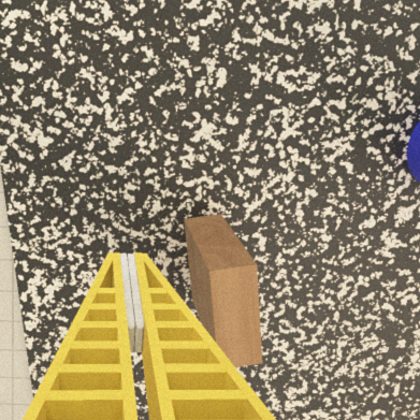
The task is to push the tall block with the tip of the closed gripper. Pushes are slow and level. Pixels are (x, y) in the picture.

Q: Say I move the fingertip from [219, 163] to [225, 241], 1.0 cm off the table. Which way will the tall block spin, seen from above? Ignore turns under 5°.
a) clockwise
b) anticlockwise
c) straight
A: a
